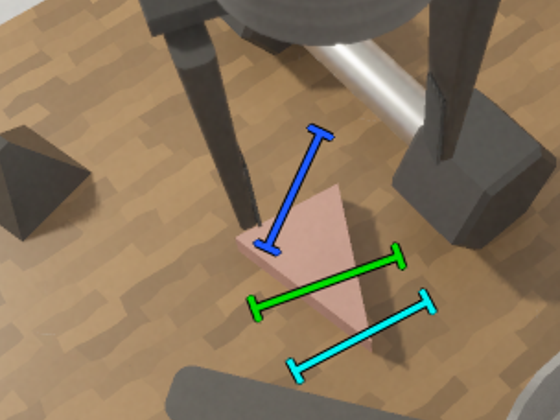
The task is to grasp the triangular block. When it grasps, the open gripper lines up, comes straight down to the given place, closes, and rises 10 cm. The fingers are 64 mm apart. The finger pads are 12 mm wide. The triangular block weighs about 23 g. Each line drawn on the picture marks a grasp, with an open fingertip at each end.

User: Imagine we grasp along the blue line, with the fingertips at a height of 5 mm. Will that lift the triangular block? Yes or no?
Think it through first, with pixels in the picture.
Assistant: Open fingertips: [267, 247] and [320, 132]
Way in: a finger hits the triangular block at [276, 246].
Answer: No
